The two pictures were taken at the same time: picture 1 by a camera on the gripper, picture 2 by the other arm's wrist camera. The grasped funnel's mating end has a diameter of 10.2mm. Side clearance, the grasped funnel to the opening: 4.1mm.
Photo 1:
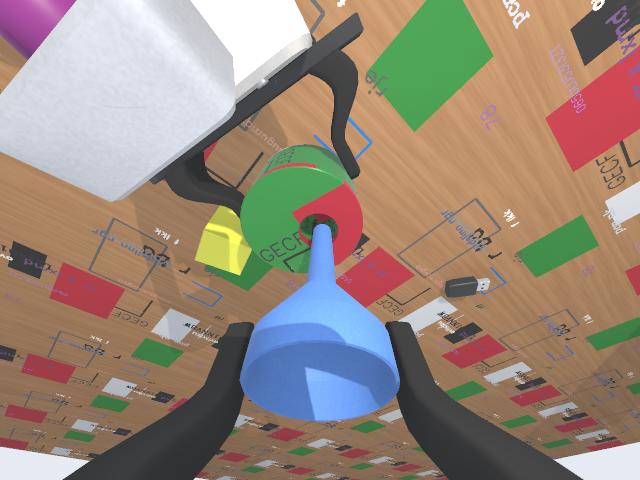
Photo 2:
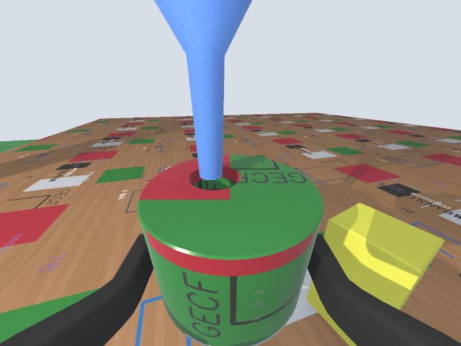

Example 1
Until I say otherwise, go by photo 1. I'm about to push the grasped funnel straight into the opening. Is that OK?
Yes. It's lined up and straight, so push it straight in.
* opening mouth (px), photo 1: [318, 231]
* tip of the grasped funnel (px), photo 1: [322, 231]
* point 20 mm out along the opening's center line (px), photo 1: [317, 258]
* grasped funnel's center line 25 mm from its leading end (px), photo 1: [321, 267]
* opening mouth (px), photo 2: [214, 176]
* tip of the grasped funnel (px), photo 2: [211, 174]
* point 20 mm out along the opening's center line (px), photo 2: [212, 118]
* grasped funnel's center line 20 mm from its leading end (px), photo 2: [208, 117]
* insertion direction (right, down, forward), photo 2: [0.00, 0.90, 0.44]
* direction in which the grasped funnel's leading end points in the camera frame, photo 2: [-0.01, 0.90, 0.45]
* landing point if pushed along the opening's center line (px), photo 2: [211, 175]
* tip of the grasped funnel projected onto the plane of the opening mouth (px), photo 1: [322, 231]
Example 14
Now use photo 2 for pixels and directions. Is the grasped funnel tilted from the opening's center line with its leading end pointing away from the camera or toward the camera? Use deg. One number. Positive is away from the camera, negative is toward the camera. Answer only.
0
